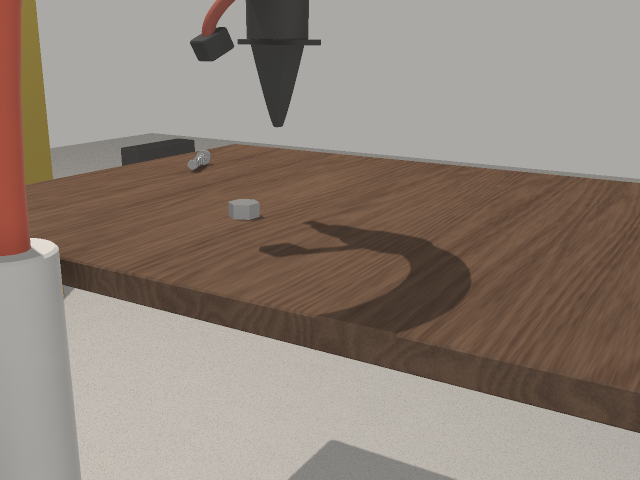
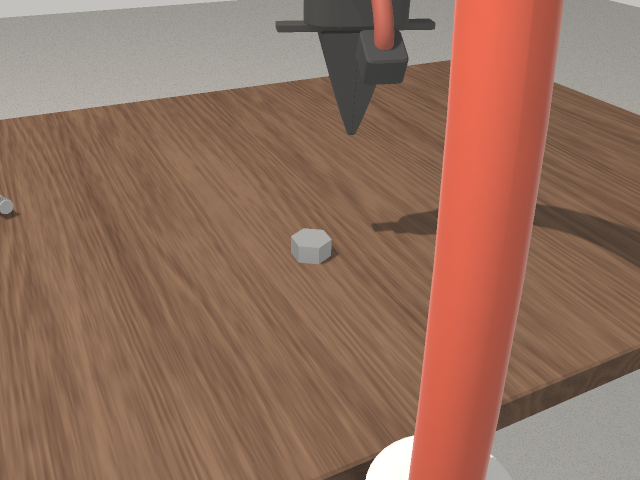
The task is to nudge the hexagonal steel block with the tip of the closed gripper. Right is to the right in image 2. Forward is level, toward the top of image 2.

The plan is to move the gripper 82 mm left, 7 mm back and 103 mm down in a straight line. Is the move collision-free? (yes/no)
yes
